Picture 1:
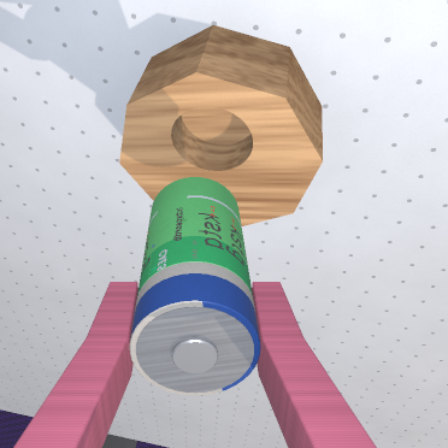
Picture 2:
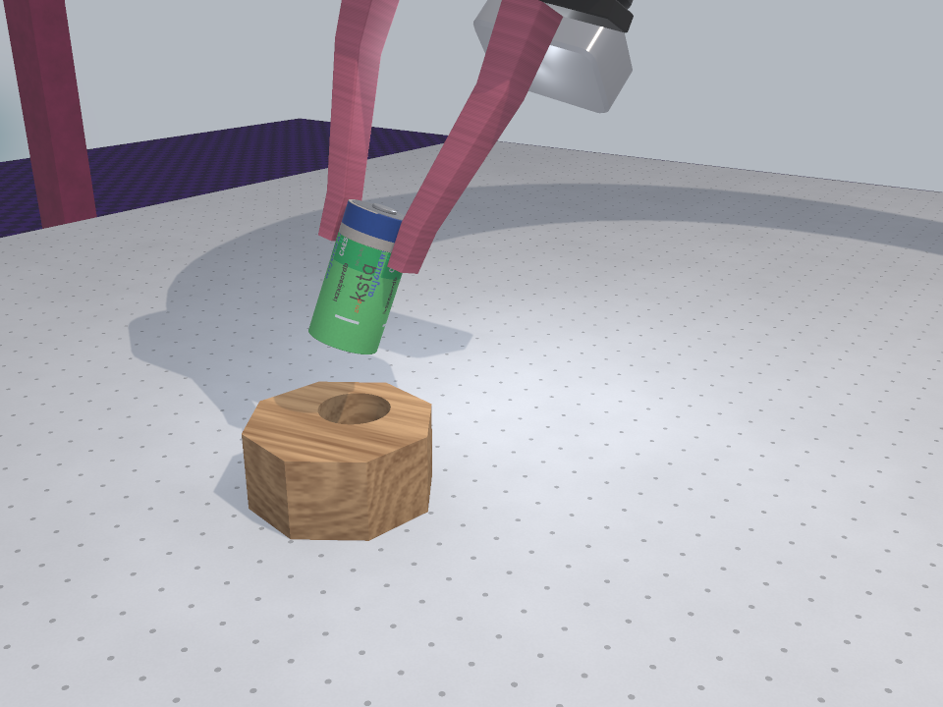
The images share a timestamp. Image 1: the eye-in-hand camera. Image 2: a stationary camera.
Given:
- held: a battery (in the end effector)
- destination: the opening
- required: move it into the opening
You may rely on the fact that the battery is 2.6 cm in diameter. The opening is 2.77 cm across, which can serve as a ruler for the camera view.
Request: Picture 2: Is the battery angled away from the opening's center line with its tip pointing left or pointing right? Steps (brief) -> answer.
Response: Tip at (342, 341)
50 mm back along its center line: (384, 210)
If it were straight, that would be at (336, 206)
The difference has a component of 47.9 px right
At about 2.89 px/mm, that's 47.9 / 2.89 = 16.6 mm
Its back end leans asin(16.6 / 50) = 19° that way, so its tip points left
So: left

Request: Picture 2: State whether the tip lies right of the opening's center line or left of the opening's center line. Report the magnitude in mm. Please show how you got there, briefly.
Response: Tip at (342, 341), opening at (354, 408)
Gap along the axis ≈ 28.9 mm
Pushed straight in, it lands at (346, 412)
Its miss has a component of 8.6 px left
Scale that way ≈ 2.66 px/mm
Offset = 8.6 / 2.66 = 3.2 mm
So: 3.2 mm left

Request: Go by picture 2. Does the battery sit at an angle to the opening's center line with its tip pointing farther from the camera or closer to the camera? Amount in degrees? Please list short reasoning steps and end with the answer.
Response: If it were straight, the battery would be seen about 69° from end-on
It's seen about 75° from end-on
Its back end leans 75 - 69 = 6° farther from the camera, so its tip points closer to the camera
So: 6° closer

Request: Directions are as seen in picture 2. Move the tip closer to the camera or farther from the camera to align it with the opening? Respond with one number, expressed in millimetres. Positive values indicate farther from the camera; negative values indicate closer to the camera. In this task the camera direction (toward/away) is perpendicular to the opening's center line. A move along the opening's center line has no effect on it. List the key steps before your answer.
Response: Picture 2: tip at (342, 341), opening at (354, 408)
Picture 1: tip at (195, 215), opening at (211, 140)
Let g be the gap along the axis, d the offset away from picture 2's camera, and s the offset to the right in picture 2
s ≈ -3.2 mm
In picture 2 it looks 24.6 mm out along the axis: 0.9 g + 0.43 d = 24.6
In picture 1 it looks 0.8 mm across the axis (right is positive): -0.79 d + 0.61 s = 0.8
Solving: g = 29.0 mm, d = -3.5 mm
So: 3.5
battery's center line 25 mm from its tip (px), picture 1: (195, 270)
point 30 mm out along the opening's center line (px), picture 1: (194, 207)
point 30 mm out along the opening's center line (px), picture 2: (351, 334)
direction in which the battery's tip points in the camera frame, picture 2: [-0.32, 0.92, 0.22]
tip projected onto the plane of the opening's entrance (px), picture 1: (211, 151)

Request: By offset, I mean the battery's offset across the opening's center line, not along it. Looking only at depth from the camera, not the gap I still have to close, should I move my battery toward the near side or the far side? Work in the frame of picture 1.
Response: Toward the near side.

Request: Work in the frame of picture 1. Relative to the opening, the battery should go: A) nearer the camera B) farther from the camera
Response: A
